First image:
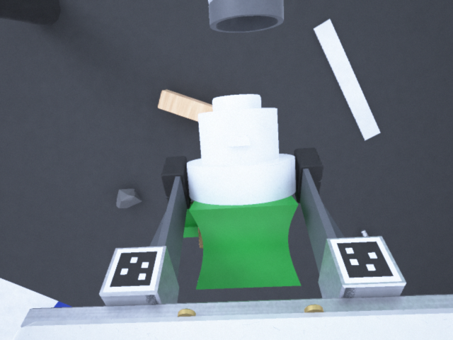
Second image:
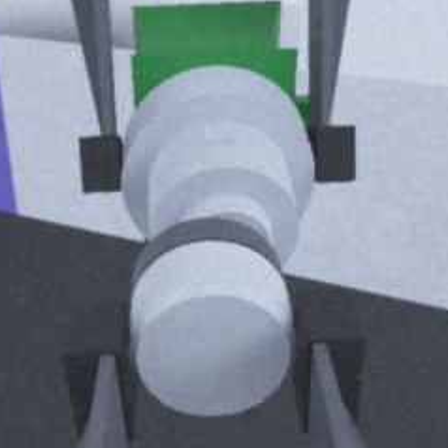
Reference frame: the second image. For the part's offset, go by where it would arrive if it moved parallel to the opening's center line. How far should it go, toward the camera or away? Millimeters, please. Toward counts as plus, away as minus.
+10 mm

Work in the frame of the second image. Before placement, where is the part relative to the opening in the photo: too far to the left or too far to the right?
It's too far to the right.

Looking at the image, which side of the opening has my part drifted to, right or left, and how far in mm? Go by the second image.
Right, 5 mm

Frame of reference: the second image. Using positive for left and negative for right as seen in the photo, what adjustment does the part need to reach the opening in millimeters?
+5 mm

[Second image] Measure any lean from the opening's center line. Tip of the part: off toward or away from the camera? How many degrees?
Away, 5°
